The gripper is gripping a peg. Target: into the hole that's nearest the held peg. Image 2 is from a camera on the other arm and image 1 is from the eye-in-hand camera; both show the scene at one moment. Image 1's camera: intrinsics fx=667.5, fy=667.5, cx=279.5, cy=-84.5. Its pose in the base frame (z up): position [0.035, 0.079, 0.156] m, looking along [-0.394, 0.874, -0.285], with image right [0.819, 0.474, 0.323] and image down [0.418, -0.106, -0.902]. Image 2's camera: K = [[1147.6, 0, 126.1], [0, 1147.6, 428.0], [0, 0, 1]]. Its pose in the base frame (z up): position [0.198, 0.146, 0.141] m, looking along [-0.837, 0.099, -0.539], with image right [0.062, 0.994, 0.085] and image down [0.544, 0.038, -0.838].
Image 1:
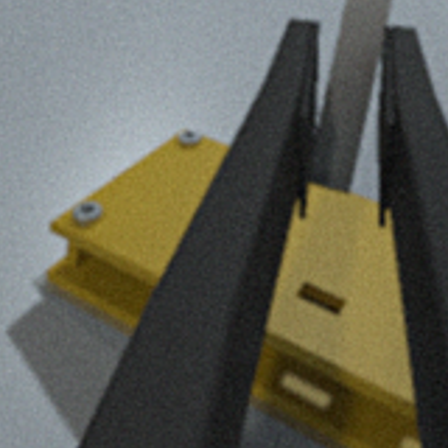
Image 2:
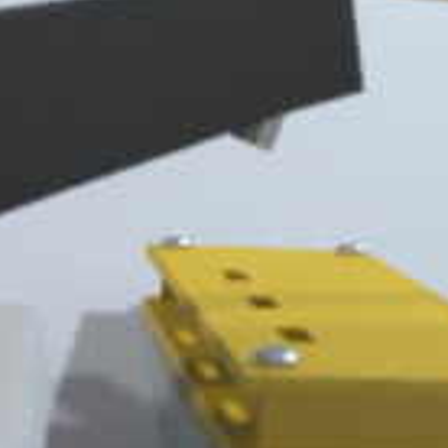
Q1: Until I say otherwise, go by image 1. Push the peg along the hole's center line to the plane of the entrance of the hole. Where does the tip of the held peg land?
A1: [309, 313]
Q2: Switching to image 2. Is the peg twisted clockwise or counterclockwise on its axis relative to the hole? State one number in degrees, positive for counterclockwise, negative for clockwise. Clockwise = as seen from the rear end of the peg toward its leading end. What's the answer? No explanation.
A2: 20
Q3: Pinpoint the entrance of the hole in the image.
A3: [262, 302]
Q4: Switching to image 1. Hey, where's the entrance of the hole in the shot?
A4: [321, 298]
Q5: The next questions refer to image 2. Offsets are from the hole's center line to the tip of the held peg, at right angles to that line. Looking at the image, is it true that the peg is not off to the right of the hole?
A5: Yes
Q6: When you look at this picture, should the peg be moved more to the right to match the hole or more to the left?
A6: right
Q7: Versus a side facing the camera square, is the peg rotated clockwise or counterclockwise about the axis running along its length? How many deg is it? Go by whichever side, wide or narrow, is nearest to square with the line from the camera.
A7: Can't tell exactly from this view: probably between 14° counterclockwise and 45° counterclockwise. I'd look again from closer, or from another side.
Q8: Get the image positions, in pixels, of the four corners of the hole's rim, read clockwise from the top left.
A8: [243, 296], [270, 297], [282, 309], [255, 308]
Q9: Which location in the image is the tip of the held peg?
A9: [249, 144]
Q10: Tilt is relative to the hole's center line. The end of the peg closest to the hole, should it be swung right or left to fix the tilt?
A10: It should be swung right.
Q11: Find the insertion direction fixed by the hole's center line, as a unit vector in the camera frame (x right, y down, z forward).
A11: [-0.06, 0.95, 0.32]
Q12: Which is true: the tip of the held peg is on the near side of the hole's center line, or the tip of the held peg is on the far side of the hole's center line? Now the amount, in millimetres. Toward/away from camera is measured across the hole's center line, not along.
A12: near side, 0.8 mm
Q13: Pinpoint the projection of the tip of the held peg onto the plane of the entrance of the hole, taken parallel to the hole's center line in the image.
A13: [235, 301]
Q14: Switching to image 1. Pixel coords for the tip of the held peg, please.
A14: [327, 186]
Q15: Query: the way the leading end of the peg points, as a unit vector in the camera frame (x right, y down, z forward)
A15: [-0.23, 0.97, -0.07]
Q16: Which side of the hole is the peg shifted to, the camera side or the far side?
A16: The camera side, 4.4 mm.
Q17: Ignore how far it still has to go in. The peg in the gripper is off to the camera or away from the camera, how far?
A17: To the camera, 4.4 mm.
